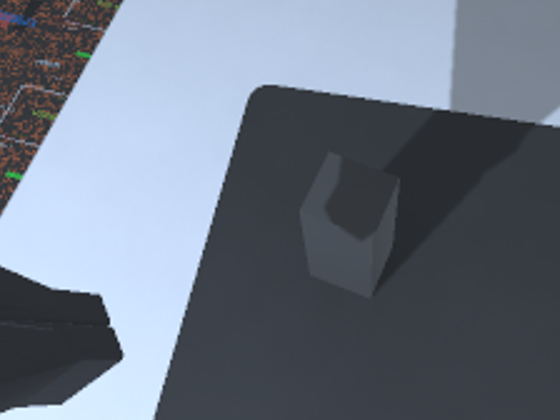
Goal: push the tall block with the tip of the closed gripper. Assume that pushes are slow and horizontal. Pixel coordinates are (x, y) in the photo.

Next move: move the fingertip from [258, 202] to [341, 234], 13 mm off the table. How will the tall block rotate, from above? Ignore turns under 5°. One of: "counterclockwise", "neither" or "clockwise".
clockwise
